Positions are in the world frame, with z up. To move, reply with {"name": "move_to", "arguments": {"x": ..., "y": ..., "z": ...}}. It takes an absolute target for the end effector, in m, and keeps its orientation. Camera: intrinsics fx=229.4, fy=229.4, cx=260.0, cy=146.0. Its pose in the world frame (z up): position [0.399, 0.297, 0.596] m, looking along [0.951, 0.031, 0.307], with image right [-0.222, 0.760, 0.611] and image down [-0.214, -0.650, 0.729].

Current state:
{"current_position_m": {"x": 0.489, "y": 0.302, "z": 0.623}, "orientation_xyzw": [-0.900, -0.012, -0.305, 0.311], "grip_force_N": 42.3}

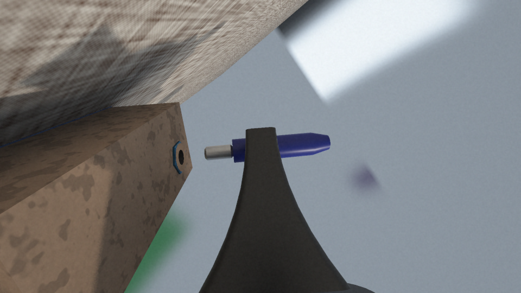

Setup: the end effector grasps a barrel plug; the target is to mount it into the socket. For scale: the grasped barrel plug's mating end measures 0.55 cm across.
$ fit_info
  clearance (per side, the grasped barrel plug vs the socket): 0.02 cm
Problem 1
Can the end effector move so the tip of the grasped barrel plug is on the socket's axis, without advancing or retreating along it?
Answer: {"name": "move_to", "arguments": {"x": 0.488, "y": 0.302, "z": 0.623}}
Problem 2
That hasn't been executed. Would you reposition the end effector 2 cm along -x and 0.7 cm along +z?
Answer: {"name": "move_to", "arguments": {"x": 0.469, "y": 0.302, "z": 0.630}}
